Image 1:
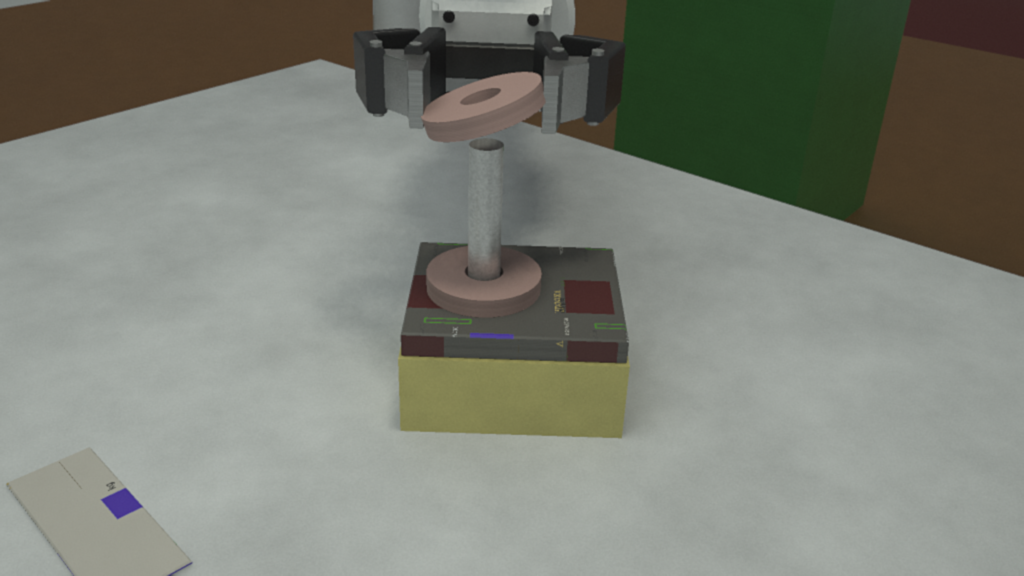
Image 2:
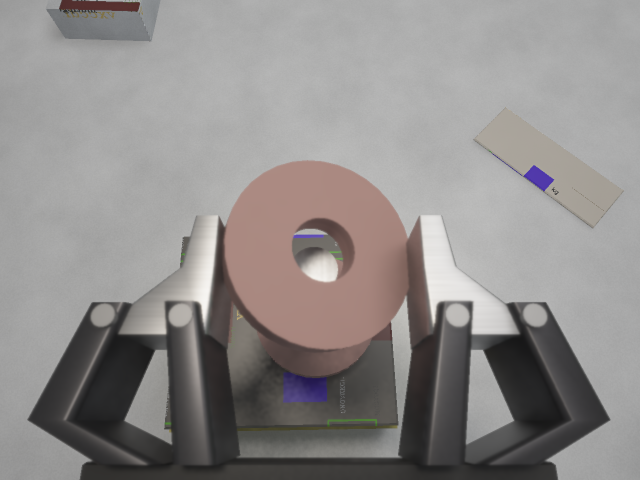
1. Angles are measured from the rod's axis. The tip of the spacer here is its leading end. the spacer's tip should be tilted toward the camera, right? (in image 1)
no
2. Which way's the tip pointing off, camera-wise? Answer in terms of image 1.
Toward the camera.
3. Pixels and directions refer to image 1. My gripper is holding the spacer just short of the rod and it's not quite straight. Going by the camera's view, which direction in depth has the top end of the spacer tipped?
Away from the camera
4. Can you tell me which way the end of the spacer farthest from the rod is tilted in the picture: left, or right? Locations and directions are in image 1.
Left
